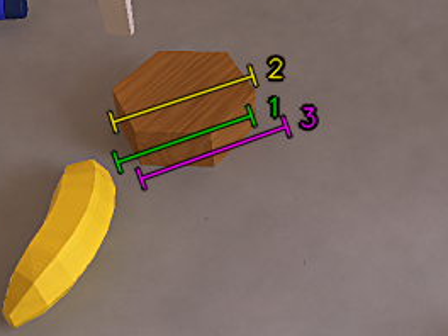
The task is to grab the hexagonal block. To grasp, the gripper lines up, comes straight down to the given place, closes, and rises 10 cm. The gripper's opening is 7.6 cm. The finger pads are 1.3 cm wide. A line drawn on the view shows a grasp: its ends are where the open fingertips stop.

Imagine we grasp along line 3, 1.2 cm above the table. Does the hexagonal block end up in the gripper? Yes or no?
No
